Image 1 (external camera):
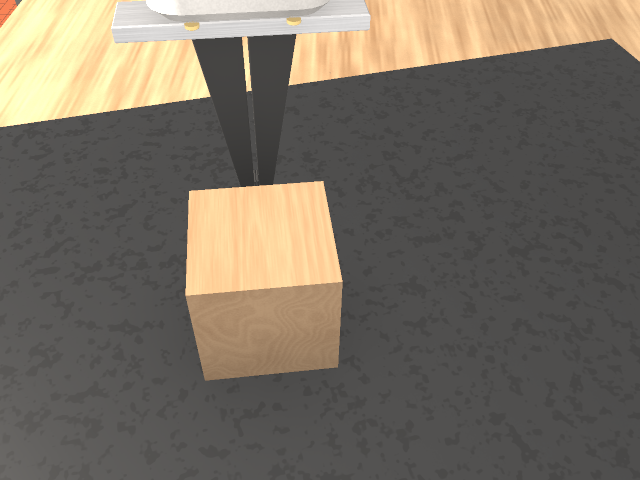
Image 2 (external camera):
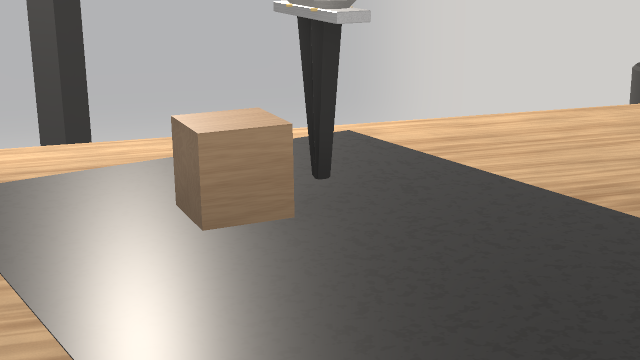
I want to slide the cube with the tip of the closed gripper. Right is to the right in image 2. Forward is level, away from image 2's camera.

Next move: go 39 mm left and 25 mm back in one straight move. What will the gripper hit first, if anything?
The cube
